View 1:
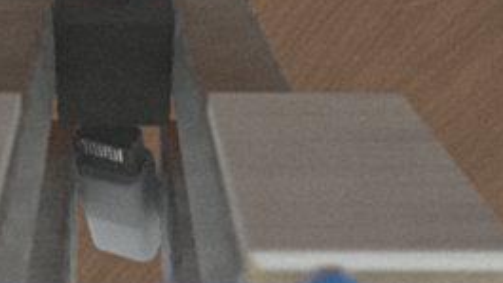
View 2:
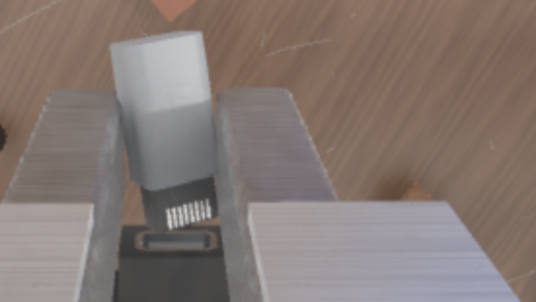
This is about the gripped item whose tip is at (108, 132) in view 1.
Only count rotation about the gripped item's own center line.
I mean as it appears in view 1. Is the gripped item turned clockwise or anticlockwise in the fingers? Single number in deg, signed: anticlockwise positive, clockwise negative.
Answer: -25
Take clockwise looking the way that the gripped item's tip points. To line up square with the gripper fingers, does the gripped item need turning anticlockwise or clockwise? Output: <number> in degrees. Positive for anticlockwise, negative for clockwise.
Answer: -25
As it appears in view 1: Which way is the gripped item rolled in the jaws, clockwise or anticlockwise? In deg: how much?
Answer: 25 degrees clockwise
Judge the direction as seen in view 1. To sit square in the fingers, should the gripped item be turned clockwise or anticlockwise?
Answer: Anticlockwise
